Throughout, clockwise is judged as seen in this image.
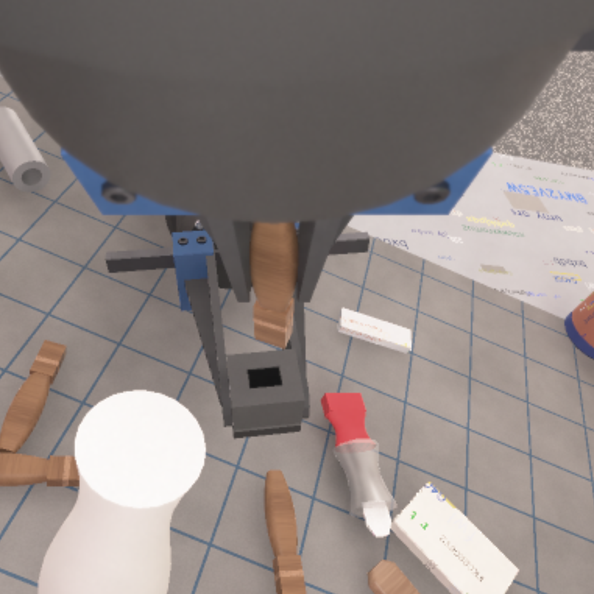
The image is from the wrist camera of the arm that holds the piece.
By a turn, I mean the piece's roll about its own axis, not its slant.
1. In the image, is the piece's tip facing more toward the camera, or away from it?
away

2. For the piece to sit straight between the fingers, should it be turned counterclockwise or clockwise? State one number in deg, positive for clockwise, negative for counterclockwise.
-21
